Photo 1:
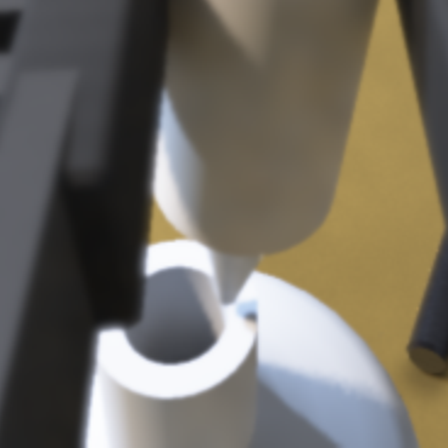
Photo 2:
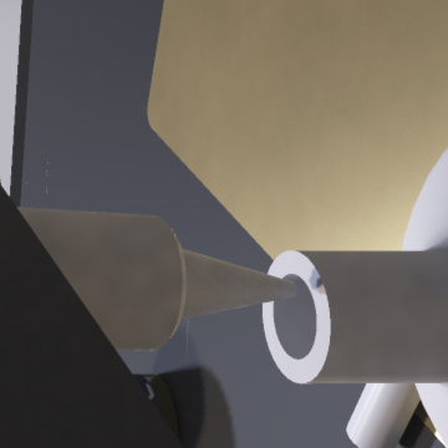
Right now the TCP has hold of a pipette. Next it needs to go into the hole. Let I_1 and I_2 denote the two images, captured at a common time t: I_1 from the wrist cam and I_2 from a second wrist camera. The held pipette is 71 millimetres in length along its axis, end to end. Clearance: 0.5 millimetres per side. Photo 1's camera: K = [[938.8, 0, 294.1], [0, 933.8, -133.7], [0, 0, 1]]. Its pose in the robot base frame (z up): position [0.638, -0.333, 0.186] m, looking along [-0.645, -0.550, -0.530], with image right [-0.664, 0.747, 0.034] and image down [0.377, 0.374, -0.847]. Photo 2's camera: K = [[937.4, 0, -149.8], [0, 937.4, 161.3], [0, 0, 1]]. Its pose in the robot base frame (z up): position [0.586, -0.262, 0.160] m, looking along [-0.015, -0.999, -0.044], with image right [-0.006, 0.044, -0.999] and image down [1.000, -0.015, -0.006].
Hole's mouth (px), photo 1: [175, 313]
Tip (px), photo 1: [227, 297]
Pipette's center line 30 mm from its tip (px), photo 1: [259, 76]
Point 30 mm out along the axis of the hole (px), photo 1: [162, 93]
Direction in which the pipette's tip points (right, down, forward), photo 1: [-0.12, 0.84, 0.53]
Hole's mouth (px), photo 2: [294, 316]
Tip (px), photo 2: [292, 289]
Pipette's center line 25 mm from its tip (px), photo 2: [92, 279]
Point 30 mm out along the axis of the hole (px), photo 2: [54, 316]
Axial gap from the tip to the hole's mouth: 2.1 mm
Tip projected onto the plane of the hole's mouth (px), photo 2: [308, 289]
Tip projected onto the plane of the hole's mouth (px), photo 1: [227, 309]

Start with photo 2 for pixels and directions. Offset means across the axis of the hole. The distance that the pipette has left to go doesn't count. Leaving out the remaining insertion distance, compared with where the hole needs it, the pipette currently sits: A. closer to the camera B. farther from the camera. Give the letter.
A

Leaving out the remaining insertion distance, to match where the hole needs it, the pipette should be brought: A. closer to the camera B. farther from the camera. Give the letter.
B

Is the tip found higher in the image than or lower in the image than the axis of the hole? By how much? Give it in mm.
Higher, 3.2 mm

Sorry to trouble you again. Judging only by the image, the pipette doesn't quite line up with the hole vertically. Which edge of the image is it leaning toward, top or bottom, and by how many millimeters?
Top, 3.2 mm

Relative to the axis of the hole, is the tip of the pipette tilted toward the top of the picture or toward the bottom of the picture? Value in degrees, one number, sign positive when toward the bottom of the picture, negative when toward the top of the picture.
3

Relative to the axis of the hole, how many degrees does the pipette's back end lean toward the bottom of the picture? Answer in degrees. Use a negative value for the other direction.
-3

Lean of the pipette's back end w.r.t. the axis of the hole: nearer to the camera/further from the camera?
Nearer

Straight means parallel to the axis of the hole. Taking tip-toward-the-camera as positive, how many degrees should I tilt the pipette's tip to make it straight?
5 degrees
